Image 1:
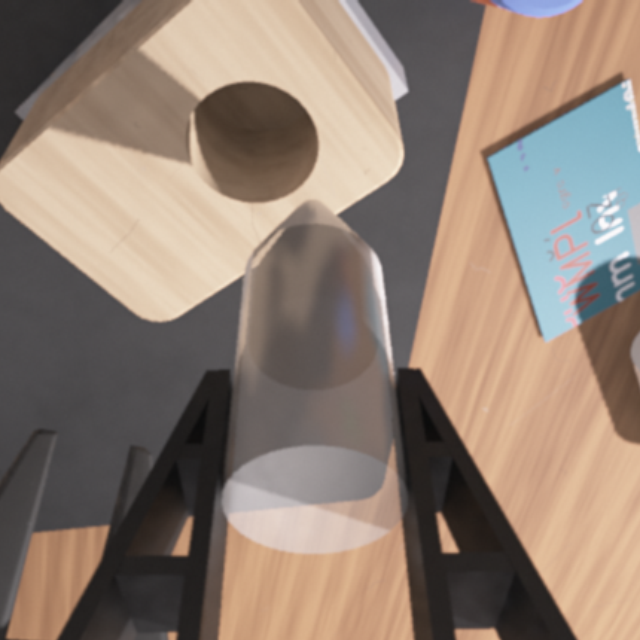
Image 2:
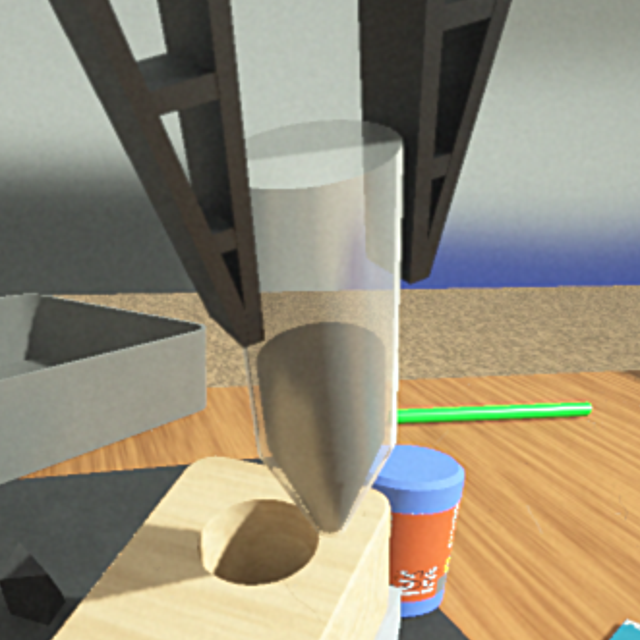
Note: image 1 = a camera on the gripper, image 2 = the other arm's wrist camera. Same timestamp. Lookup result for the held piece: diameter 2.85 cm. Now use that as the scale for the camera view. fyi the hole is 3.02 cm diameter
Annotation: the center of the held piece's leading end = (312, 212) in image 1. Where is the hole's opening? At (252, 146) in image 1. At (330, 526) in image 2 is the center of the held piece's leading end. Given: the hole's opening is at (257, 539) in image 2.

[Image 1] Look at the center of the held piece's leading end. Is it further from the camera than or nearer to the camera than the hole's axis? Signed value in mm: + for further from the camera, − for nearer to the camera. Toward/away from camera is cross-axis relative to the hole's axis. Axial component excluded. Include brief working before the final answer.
Image 1: tip at (312, 212), hole at (252, 146)
Image 2: tip at (330, 526), hole at (257, 539)
Let g be the gap along the axis, d the offset away from image 1's camera, and s the offset to the right in image 1
s ≈ 14.3 mm
In image 1 it looks 12.8 mm out along the axis: 0.48 g + 0.88 d - 0.07 s = 12.8
In image 2 it looks 0.3 mm out along the axis: 0.71 g - 0.67 d + 0.2 s = 0.3
Solving: g = 7.4 mm, d = 11.7 mm
Answer: 11.7

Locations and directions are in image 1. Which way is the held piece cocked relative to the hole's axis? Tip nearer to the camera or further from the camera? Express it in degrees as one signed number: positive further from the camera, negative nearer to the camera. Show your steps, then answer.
If it were straight, the held piece would be seen about 33° from end-on
It's seen about 33° from end-on
Its back end leans 33 - 33 = 0°
Answer: 0
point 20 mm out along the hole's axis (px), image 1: (247, 193)
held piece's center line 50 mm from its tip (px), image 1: (313, 364)
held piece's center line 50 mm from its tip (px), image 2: (318, 331)
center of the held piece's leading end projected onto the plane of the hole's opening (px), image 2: (332, 549)
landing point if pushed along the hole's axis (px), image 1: (312, 194)
